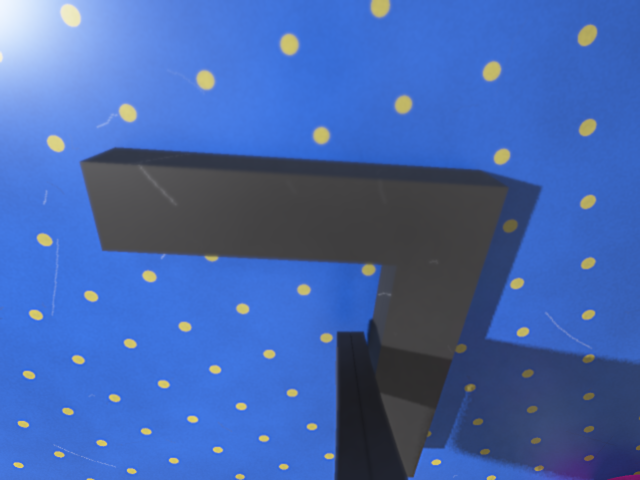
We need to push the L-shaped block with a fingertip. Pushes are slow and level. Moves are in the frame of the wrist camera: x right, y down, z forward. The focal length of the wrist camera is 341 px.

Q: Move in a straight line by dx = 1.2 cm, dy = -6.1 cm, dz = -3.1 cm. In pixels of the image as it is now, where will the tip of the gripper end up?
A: [417, 109]

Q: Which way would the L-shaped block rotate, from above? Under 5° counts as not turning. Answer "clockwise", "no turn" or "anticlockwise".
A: no turn

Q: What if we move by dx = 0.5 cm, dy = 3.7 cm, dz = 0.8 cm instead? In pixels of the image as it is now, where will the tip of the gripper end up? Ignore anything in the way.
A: [362, 451]
